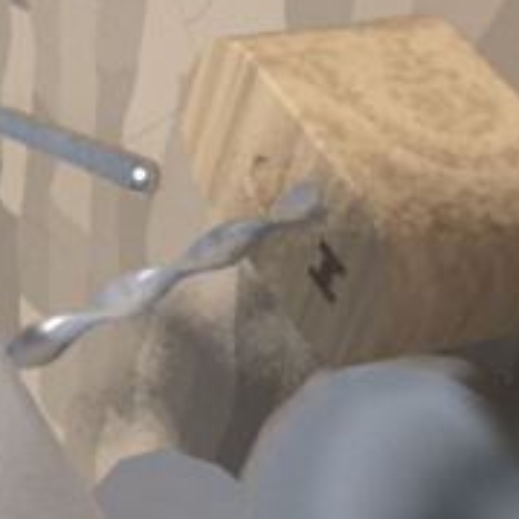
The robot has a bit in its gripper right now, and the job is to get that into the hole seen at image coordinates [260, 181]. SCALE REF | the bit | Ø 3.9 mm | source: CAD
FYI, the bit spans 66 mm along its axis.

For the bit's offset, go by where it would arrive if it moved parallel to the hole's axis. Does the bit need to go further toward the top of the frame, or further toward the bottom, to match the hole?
Further toward the top

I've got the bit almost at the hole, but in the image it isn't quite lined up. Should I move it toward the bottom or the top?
top

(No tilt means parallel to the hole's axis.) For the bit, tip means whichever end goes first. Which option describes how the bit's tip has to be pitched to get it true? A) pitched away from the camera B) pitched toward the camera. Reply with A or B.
A

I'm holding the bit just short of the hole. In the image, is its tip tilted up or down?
Up

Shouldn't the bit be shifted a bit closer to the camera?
No
